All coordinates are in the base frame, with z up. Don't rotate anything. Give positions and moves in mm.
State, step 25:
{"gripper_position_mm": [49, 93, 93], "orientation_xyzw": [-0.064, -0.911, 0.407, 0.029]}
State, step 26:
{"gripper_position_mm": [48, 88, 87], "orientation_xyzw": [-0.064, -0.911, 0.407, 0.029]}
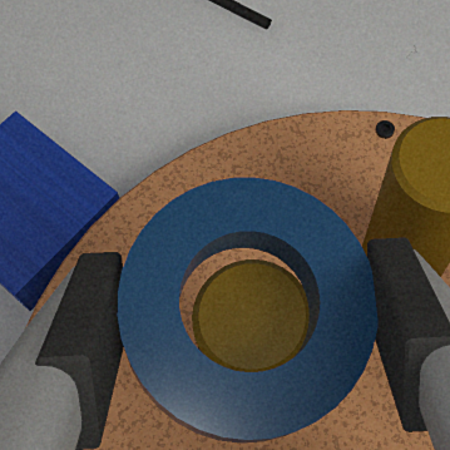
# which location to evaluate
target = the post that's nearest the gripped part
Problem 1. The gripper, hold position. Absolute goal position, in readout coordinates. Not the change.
[48, 88, 87]
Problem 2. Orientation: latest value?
[-0.064, -0.911, 0.407, 0.029]
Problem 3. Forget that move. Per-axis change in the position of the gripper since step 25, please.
[-1, -5, -6]
